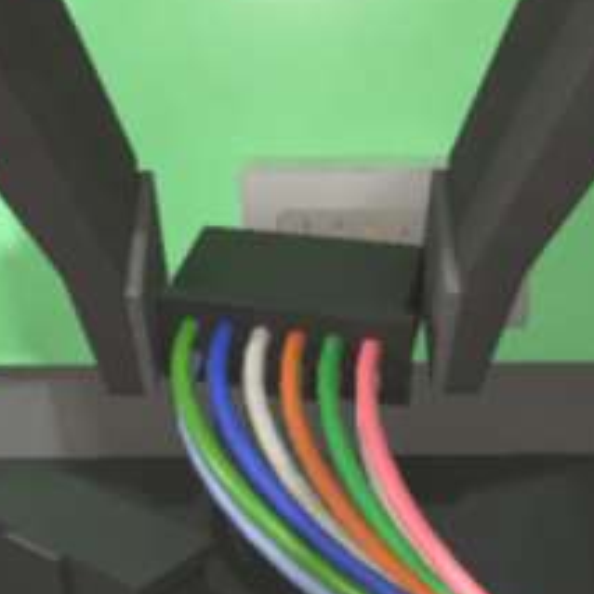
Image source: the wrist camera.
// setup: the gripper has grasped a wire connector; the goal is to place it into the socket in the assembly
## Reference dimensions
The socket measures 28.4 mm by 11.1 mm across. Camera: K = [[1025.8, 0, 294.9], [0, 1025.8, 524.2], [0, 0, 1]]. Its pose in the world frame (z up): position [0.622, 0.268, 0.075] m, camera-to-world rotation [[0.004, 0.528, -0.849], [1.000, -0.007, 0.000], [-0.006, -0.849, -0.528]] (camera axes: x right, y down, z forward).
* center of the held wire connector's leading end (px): (313, 272)
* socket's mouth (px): (388, 252)
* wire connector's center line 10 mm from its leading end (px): (294, 318)
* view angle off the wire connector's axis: 34 deg
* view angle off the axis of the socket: 18 deg
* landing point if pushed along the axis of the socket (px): (312, 259)
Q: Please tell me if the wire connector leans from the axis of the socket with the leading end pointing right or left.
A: right
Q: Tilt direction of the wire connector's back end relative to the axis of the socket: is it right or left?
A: left
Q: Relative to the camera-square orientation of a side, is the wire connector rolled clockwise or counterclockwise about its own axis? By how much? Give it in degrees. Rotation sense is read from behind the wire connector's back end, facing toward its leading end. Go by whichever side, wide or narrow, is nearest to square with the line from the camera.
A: 21 deg counterclockwise
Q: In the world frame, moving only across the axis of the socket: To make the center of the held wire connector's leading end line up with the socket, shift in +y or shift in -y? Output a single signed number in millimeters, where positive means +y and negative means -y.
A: 9.8
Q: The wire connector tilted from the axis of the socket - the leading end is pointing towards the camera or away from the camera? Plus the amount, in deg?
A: 12 deg towards
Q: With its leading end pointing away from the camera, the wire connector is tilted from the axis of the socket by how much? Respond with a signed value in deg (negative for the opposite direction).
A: -12
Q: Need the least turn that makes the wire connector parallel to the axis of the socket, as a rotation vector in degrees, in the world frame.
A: [0, -14, 14]
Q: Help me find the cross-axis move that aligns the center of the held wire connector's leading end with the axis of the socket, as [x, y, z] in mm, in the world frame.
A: [0.0, 9.8, 0.8]
